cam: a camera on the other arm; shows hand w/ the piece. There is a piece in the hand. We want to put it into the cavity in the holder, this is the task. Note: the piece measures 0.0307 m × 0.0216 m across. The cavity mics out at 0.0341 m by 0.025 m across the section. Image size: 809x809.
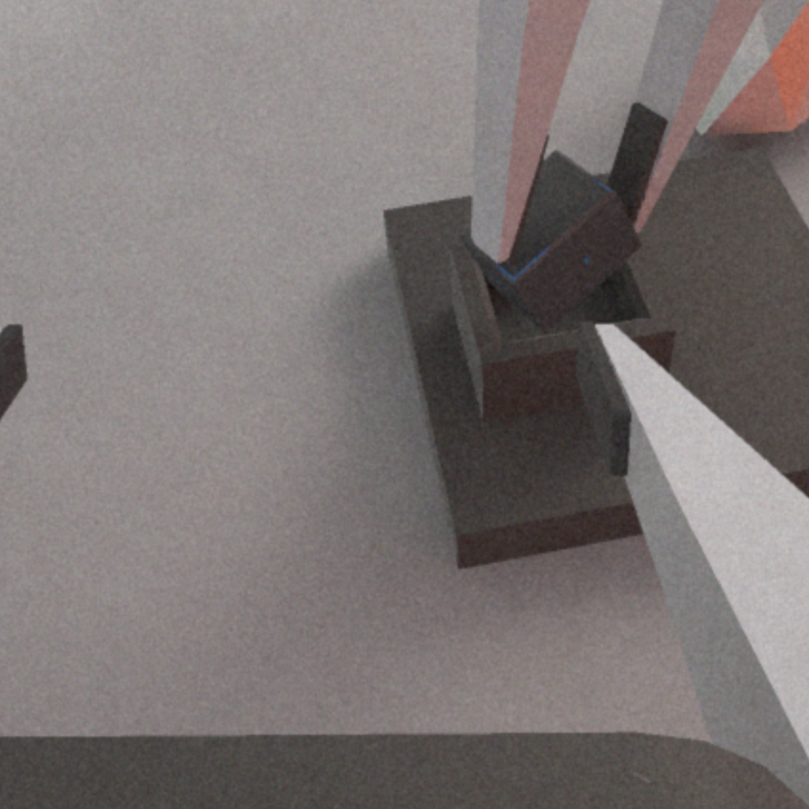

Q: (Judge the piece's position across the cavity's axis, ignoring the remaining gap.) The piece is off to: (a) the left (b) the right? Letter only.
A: b
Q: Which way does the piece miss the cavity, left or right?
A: right
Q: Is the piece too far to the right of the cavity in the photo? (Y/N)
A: Y
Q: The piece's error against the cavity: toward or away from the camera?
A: Toward
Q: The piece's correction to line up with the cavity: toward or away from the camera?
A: Away
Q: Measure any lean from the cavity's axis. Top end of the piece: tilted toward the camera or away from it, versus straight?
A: Toward
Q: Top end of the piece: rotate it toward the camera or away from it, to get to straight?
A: Away
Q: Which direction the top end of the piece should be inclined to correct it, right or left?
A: It should be inclined to the right.
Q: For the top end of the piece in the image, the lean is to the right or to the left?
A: left
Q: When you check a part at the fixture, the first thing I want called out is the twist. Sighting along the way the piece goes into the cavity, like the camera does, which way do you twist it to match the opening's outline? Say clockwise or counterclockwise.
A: clockwise
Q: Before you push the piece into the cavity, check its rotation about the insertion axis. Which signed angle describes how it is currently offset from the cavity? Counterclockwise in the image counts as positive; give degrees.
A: +24.1°
